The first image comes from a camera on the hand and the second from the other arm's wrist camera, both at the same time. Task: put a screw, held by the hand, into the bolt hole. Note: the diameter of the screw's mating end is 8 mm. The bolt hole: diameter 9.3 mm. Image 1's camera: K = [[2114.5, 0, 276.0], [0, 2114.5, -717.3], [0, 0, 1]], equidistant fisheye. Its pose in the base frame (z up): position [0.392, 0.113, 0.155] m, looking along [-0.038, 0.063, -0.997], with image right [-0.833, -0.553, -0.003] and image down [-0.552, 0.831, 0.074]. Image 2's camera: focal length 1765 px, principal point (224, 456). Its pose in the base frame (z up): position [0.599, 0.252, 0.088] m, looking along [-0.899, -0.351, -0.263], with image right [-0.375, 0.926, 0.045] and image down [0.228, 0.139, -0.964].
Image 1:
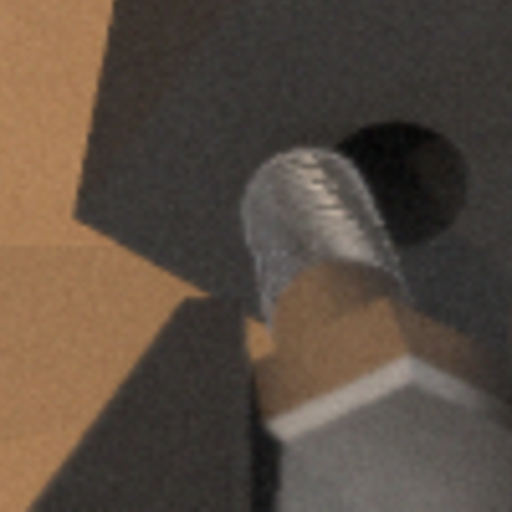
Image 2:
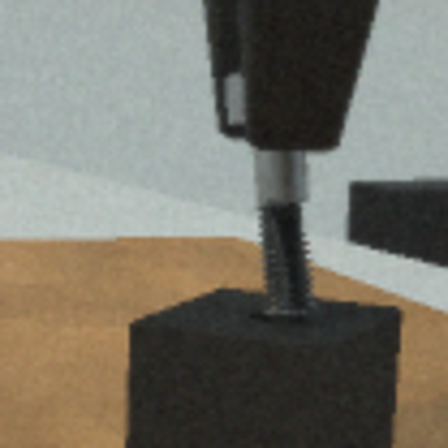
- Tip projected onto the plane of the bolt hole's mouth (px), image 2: (290, 324)
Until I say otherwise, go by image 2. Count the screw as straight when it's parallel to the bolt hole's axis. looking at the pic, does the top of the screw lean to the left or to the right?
left
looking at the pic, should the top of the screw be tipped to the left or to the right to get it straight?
right
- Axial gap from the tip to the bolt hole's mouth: 1.7 mm
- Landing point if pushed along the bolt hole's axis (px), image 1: (304, 191)
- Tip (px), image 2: (290, 313)
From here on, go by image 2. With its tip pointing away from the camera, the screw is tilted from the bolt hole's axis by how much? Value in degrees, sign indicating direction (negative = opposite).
-5
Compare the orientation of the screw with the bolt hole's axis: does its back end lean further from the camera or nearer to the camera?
Further
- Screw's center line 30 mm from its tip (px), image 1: (380, 441)
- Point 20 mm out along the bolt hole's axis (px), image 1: (412, 360)
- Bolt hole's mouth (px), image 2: (279, 317)
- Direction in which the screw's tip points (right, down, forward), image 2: [0.08, 0.98, 0.18]
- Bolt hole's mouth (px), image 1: (394, 186)
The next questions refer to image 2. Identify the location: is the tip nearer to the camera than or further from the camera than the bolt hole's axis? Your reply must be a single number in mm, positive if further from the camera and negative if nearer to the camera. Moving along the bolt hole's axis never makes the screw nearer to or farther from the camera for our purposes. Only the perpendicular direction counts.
-5.3
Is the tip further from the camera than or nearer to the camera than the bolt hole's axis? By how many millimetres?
Nearer, 5.3 mm
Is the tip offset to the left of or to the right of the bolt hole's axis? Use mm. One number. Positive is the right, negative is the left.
+1.6
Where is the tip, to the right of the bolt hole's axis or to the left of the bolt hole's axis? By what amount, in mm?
Right, 1.6 mm
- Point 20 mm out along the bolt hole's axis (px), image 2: (286, 185)
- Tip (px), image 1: (304, 204)
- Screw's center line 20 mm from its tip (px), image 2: (281, 177)
